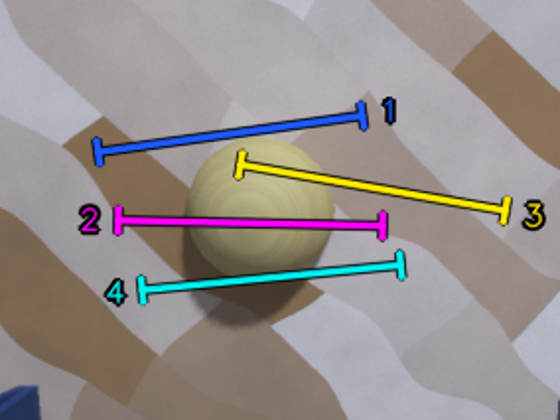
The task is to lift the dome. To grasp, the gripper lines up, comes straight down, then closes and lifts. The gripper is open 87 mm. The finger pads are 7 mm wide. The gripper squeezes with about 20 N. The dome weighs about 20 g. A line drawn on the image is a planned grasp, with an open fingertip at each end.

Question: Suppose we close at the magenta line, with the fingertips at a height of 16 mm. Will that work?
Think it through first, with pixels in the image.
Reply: Open fingertips: (118, 220) and (382, 225)
Way in: clear.
The fingers overlap it by 9 mm from their tips.
They meet a corner or a slope.
That's too steep for friction to hold.
Answer: No
